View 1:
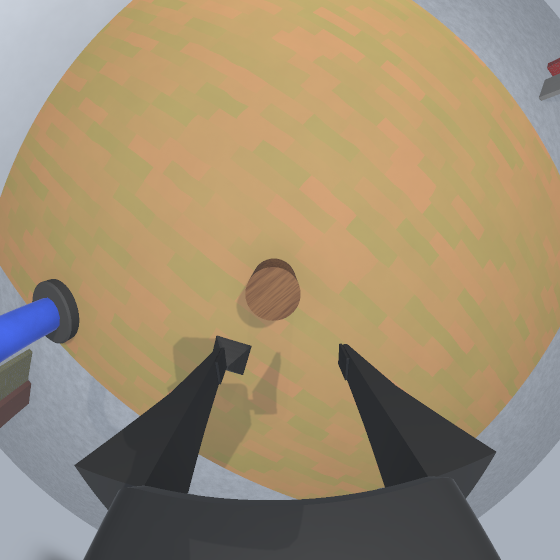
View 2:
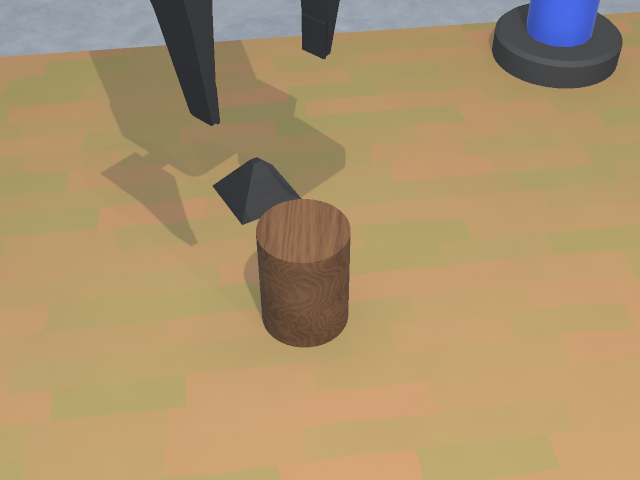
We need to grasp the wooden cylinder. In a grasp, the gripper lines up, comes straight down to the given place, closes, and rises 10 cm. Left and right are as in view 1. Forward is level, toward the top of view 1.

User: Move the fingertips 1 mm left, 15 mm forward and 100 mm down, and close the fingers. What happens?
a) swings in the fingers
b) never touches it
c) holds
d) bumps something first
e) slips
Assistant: c

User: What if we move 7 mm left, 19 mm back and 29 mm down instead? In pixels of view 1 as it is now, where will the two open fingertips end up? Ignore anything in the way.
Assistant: (225, 361) and (316, 359)

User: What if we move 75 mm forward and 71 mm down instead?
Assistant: (239, 220) and (321, 217)

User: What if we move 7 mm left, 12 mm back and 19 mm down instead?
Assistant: (222, 359) and (320, 356)

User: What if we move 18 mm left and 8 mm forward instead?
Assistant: (192, 343) and (306, 342)
